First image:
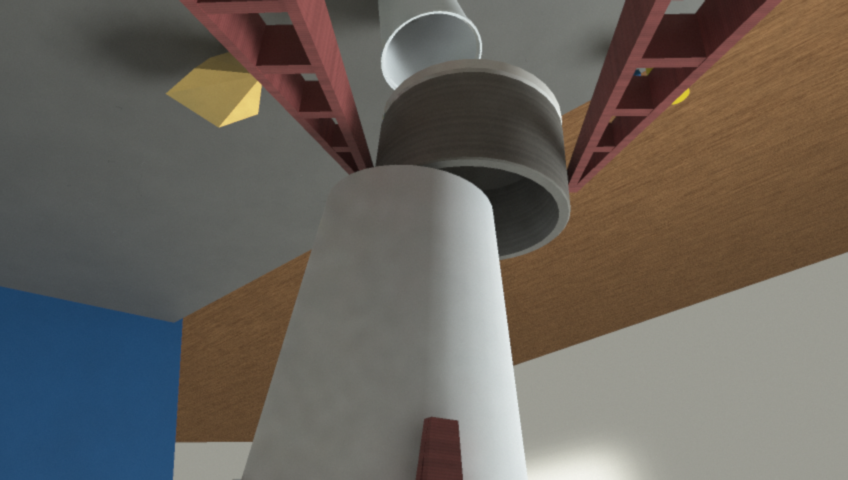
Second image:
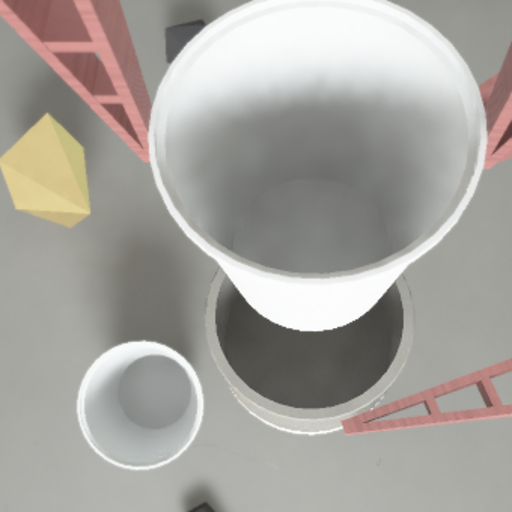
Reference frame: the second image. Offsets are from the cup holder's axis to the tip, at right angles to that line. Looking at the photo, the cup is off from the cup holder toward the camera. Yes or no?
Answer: No
